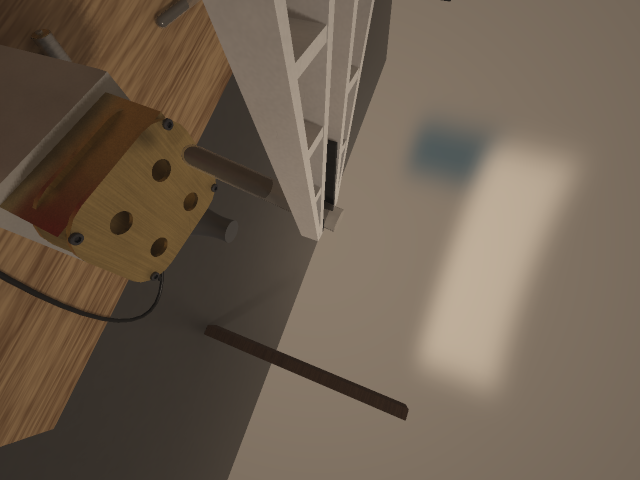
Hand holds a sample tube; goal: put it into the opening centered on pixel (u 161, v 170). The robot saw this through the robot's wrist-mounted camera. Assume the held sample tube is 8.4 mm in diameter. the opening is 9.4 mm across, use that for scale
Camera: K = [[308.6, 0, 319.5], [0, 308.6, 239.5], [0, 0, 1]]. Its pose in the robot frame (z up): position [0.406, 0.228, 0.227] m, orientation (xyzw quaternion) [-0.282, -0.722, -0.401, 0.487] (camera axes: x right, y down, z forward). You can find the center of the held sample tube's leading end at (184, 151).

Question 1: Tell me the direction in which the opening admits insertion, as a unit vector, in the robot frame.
[-0.08, -0.01, -1.00]
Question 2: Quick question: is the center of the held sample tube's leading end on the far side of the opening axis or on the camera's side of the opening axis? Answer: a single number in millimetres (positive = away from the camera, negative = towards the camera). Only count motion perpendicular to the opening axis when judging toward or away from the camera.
-2
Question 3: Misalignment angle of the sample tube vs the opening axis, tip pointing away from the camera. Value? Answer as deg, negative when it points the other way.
-3.3
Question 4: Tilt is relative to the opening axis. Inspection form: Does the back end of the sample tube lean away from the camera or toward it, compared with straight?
The back end leans 3.3° away from the camera.
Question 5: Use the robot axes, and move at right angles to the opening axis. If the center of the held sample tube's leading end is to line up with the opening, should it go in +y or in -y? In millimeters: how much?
+y, 7 mm
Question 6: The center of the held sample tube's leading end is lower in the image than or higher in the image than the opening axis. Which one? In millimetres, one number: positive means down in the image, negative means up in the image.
-10
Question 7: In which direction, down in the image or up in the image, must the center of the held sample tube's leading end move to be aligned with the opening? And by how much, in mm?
down, 10 mm
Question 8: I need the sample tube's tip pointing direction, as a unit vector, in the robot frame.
[-0.09, -0.09, -0.99]
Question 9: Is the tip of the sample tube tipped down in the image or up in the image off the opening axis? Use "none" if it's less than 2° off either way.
up
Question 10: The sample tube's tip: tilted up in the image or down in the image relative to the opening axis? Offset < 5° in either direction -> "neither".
neither
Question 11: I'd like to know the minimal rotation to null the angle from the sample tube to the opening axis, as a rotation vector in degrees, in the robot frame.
[4, 0, 0]
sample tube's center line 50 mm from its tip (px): (300, 203)
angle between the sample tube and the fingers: 94.3°
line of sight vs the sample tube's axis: 52.9°
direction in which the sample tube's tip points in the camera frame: [-0.89, -0.41, 0.17]
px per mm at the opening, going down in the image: 2.5
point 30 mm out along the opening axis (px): (224, 196)
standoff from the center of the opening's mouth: 8 mm
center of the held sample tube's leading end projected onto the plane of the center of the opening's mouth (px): (167, 145)
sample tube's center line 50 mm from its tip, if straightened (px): (300, 196)
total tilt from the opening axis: 4.2°
